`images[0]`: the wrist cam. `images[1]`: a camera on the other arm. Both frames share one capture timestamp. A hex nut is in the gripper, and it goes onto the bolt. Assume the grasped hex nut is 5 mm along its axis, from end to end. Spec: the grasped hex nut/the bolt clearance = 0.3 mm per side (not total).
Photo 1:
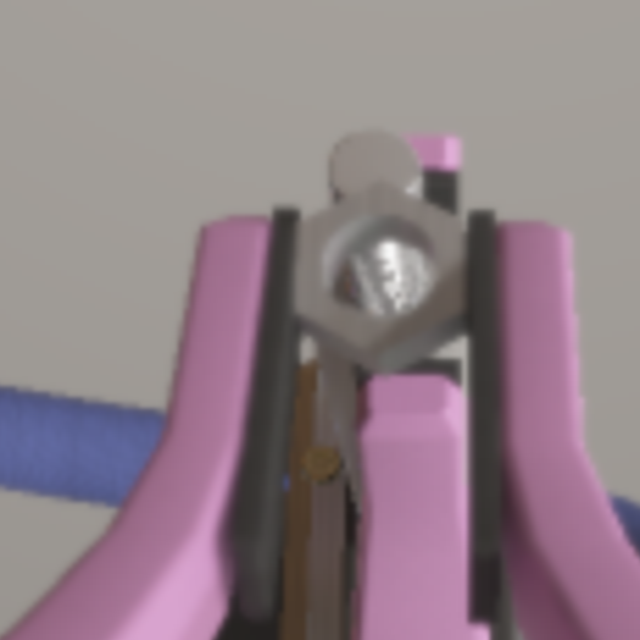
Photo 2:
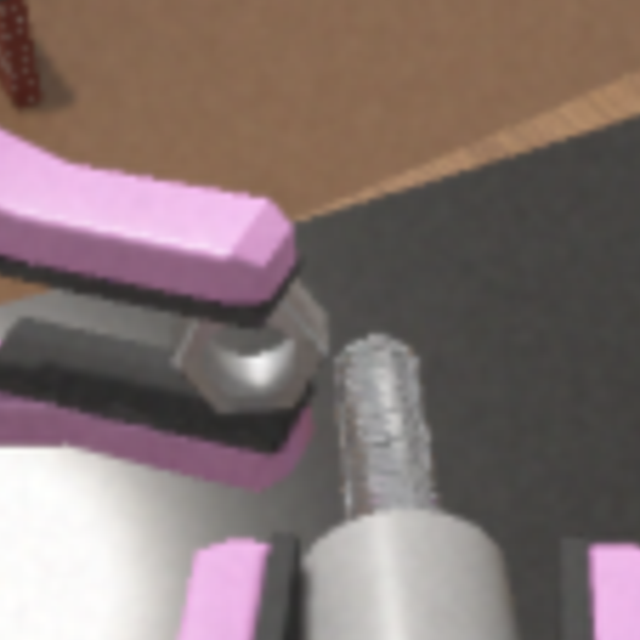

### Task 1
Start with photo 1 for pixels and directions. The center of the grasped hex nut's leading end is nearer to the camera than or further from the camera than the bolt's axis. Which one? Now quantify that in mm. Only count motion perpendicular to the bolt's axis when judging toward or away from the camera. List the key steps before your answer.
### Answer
Photo 1: leading end at (387, 293), bolt at (374, 168)
Photo 2: leading end at (250, 359), bolt at (376, 368)
Let g be the gap along the axis, d the offset away from photo 1's camera, and s the offset to the right in photo 1
s ≈ 0.0 mm
In photo 1 it looks -7.8 mm out along the axis: 0.41 g + 0.91 d = -7.8
In photo 2 it looks 1.4 mm out along the axis: 0.62 g - 0.12 d + 0.77 s = 1.4
Solving: g = 0.6 mm, d = -8.8 mm
=> 8.8 mm nearer
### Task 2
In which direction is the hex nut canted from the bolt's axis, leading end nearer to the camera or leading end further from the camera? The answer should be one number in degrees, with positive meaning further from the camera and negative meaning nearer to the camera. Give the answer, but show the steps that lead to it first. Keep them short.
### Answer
Leading end at (387, 293)
10 mm back along its center line: (371, 236)
If it were straight, that would be at (380, 234)
The difference has a component of 1.6 px nearer to the camera
At about 16.49 px/mm, that's 1.6 / 16.49 = 0.1 mm
Its rear end leans asin(0.1 / 10) = 1° that way, so its leading end points further from the camera
=> 1
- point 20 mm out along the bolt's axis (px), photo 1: (357, 17)
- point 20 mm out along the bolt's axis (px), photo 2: (359, 213)
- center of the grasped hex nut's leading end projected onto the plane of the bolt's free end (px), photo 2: (250, 365)
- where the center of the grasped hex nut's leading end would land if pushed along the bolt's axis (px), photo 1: (387, 296)
